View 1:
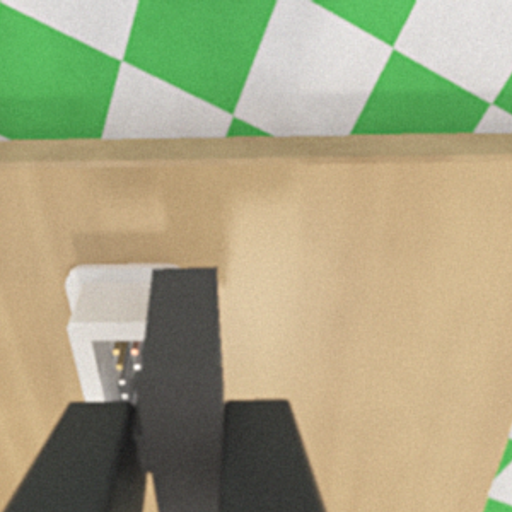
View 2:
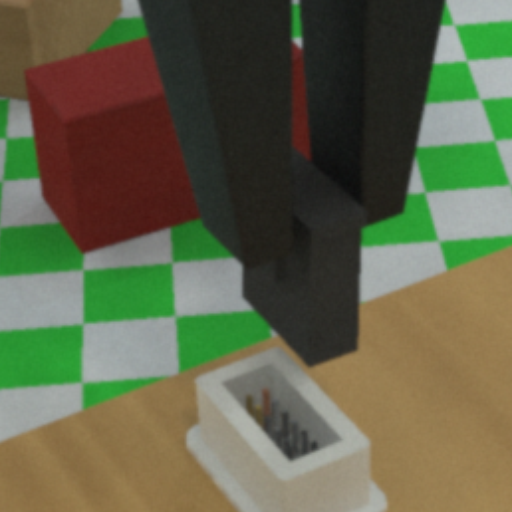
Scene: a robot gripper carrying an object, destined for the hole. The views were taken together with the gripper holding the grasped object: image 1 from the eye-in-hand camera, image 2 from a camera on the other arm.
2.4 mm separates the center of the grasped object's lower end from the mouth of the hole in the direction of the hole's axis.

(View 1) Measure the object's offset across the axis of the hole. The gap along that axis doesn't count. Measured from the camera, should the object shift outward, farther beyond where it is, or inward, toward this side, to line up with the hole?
Outward
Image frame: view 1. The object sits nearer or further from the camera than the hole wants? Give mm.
Nearer, 14 mm.
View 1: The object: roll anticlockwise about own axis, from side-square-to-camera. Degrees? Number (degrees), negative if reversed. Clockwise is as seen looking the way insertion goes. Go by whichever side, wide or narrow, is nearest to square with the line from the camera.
+7
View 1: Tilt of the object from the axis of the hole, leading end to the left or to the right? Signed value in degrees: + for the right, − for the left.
-2
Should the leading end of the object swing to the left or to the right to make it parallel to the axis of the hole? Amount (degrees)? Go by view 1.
Right, 2°
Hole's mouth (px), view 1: (130, 396)
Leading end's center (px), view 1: (191, 333)
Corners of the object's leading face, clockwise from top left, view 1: (152, 267), (217, 265), (224, 389), (169, 391)
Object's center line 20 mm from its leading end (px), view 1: (187, 441)
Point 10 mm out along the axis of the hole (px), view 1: (121, 444)
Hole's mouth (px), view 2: (280, 410)
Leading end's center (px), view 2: (298, 325)
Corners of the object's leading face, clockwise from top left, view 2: (242, 299), (289, 283), (358, 352), (309, 369)
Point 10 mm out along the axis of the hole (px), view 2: (277, 349)
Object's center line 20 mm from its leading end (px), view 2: (299, 200)
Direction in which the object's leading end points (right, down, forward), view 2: [0.03, 0.80, 0.59]
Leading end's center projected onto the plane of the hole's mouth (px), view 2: (299, 338)
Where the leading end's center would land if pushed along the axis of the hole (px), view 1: (192, 322)
